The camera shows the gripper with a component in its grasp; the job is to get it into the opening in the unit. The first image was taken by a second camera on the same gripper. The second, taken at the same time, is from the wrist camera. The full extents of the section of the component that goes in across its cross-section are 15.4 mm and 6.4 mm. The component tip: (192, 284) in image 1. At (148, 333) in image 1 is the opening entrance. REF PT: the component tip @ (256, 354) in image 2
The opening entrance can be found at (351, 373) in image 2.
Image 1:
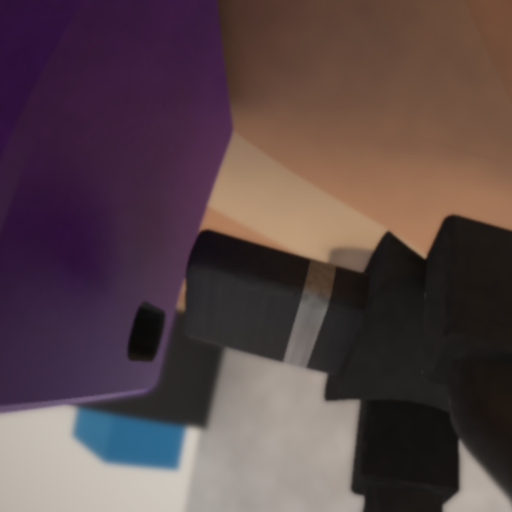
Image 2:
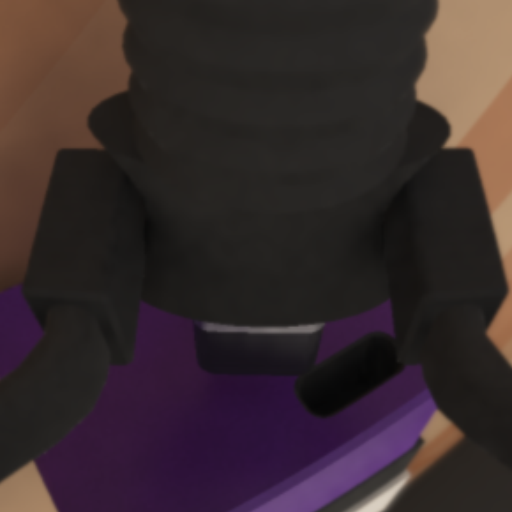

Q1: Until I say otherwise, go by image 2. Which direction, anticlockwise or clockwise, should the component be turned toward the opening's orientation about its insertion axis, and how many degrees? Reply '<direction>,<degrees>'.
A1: anticlockwise,32

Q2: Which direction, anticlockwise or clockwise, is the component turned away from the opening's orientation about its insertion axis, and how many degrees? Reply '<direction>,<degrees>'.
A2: clockwise,32

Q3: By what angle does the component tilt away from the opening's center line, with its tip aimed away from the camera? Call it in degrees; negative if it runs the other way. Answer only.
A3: -1

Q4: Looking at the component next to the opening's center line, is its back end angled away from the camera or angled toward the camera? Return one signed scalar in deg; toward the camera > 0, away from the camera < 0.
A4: -1

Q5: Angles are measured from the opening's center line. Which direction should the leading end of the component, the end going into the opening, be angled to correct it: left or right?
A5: right

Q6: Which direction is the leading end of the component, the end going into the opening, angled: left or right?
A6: left
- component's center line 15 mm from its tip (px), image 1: (314, 318)
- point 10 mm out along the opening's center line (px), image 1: (216, 354)
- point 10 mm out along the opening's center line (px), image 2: (360, 343)
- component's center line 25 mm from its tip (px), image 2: (263, 248)
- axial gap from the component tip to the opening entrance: 6.6 mm
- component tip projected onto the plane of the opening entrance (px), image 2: (256, 373)
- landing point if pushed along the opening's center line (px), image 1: (141, 268)

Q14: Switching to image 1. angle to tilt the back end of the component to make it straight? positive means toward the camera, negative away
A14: +2°

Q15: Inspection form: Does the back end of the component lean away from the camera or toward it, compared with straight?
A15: The back end leans 2° away from the camera.
